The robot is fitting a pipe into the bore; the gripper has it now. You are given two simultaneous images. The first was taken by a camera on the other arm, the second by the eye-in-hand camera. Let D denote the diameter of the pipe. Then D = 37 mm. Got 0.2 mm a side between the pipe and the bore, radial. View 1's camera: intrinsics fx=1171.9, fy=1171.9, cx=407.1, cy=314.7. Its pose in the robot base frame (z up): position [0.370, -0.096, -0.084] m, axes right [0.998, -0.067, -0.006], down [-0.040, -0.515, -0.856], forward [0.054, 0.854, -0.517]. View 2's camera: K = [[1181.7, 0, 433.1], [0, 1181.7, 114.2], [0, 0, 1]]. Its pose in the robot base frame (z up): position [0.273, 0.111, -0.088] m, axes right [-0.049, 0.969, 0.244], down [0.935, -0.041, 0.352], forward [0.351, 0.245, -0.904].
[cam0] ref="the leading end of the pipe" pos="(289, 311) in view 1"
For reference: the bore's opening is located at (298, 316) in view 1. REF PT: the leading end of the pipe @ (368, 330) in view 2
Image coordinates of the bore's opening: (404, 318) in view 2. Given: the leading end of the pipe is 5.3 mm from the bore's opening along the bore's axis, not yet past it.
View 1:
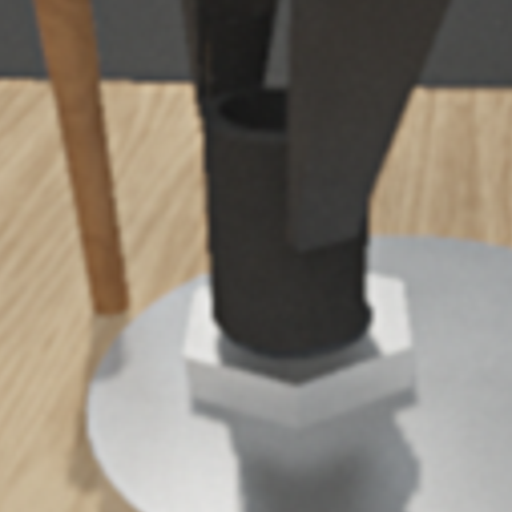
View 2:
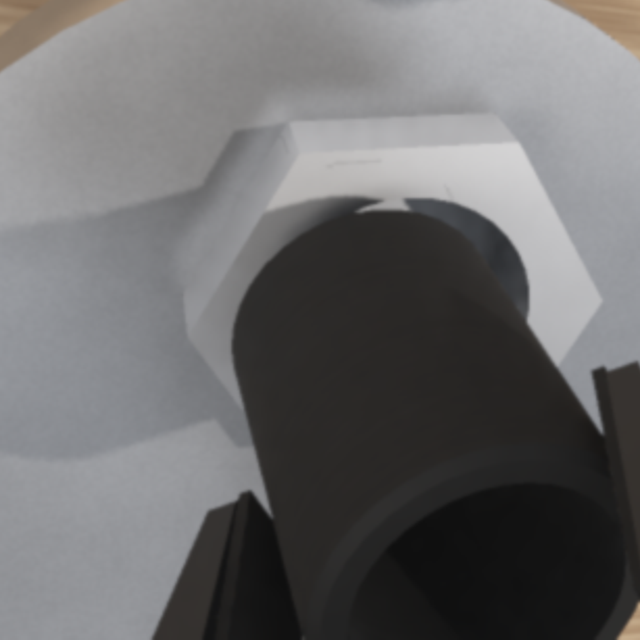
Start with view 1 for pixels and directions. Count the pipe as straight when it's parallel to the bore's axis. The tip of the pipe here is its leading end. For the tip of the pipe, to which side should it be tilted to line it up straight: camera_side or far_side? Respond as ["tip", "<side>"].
["tip", "far_side"]
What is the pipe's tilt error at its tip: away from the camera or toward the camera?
The tip is off by 3.2° toward the camera.
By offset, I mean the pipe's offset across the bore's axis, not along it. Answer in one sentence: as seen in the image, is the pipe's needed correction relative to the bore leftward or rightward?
Its needed correction is rightward.
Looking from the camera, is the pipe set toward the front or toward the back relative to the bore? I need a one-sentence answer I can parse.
It is set toward the front.
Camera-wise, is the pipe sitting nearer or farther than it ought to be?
nearer
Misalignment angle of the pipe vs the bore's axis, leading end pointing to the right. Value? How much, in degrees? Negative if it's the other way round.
-2.7
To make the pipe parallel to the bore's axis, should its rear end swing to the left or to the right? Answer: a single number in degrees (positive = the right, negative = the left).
-2.7
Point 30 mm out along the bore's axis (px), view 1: (291, 204)
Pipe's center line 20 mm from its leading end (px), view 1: (288, 233)
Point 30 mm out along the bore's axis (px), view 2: (460, 446)
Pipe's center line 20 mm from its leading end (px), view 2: (409, 421)
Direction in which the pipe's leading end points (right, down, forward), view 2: [-0.30, -0.39, 0.87]
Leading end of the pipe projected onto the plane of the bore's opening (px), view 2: (360, 311)
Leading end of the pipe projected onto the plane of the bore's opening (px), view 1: (290, 330)
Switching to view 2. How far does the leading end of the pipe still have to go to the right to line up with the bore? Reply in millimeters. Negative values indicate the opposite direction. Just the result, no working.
+5
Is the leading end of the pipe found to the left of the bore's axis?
Yes
